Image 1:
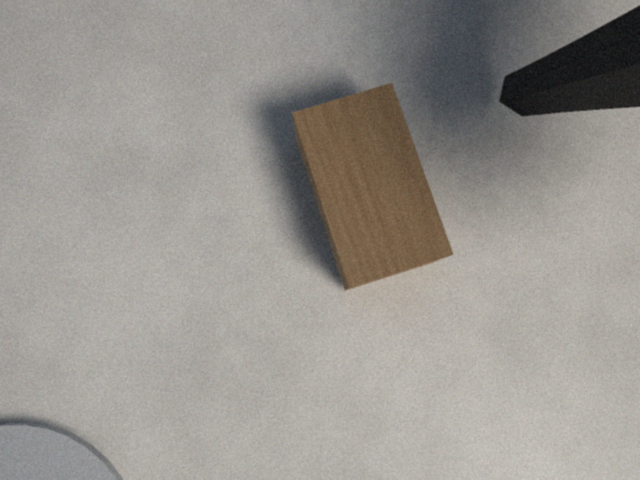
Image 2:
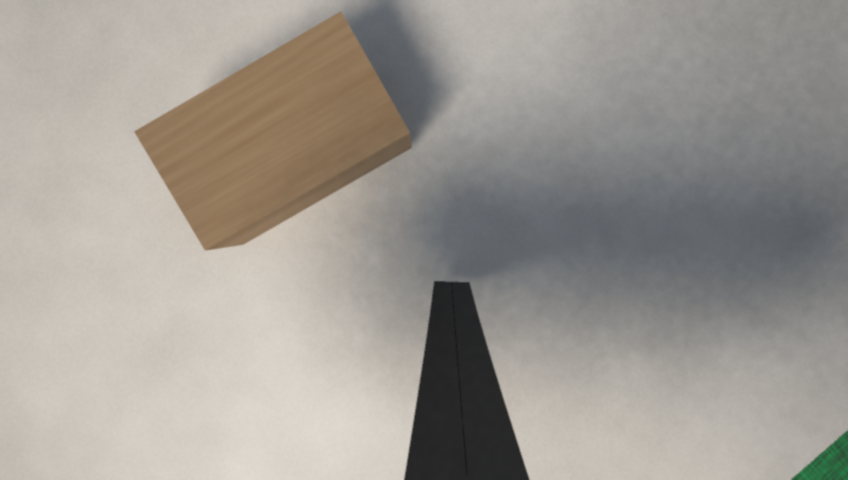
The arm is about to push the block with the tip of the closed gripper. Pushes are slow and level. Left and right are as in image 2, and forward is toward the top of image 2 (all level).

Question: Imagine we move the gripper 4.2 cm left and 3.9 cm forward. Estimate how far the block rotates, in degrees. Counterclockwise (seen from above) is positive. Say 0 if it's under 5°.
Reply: 0
